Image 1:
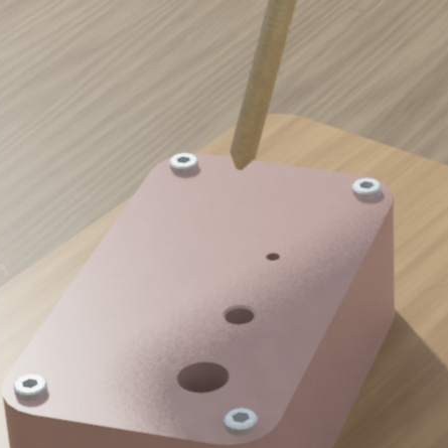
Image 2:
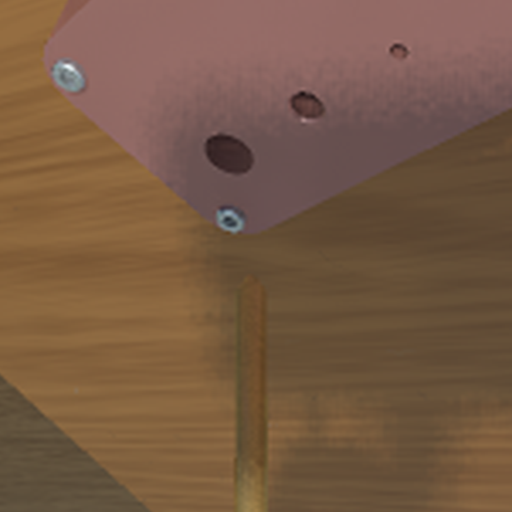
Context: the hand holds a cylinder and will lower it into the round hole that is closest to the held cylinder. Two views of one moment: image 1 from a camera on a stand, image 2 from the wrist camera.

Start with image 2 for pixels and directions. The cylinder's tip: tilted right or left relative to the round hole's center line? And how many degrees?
17° left
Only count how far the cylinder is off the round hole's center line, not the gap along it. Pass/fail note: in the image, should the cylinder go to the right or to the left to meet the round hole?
To the left
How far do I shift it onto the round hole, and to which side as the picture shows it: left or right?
1.0 mm to the left
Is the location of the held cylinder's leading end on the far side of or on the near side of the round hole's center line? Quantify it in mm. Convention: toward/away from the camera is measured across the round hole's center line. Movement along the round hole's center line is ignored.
1.9 mm to the far side
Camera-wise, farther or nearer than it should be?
Farther
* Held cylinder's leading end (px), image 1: (239, 168)
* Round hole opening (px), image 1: (239, 314)
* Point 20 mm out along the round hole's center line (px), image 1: (233, 213)
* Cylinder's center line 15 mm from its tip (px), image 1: (261, 83)
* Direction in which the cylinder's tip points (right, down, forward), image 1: [-0.27, 0.87, 0.42]
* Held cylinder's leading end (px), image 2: (251, 277)
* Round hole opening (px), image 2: (306, 108)
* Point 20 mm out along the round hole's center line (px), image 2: (267, 213)
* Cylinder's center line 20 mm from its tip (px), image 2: (251, 402)
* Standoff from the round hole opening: 29.6 mm
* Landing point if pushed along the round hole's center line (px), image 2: (309, 119)
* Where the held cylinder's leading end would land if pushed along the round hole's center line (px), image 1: (247, 319)
